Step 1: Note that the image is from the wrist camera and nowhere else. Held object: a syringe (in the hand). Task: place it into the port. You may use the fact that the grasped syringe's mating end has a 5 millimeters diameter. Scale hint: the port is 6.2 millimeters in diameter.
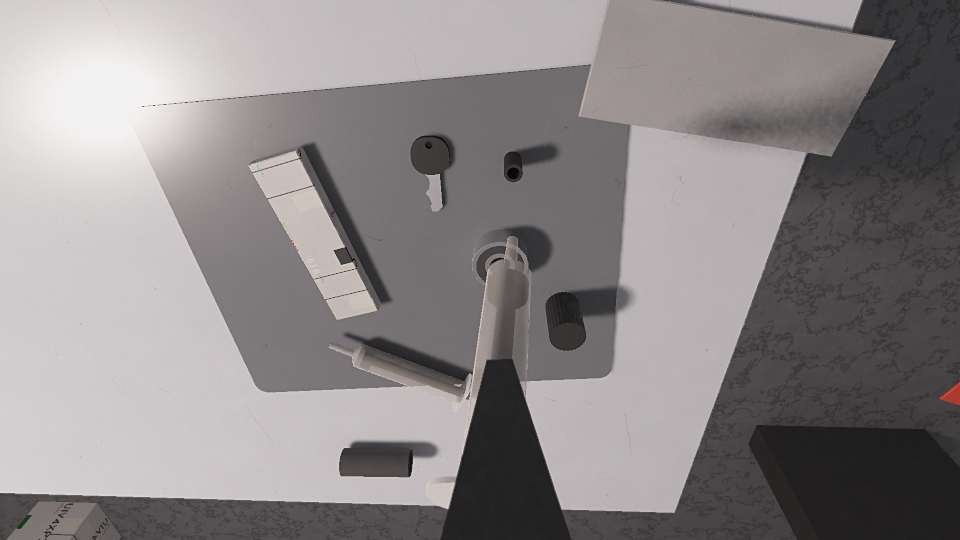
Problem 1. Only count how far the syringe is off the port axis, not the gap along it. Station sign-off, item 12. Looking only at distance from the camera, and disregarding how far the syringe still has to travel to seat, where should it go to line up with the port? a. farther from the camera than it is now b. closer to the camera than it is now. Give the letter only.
b
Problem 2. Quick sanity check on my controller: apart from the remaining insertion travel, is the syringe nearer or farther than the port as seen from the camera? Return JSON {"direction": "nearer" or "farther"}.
{"direction": "farther"}
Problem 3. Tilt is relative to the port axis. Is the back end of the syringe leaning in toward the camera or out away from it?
away
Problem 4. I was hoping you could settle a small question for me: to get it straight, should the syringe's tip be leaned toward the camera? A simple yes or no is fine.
No
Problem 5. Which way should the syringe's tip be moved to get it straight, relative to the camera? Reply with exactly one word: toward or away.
away
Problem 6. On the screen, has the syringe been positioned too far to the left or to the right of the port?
It has been positioned too far to the left.
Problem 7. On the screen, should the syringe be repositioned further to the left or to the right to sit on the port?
It should be repositioned further to the right.
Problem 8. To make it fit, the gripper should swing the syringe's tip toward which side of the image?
Left
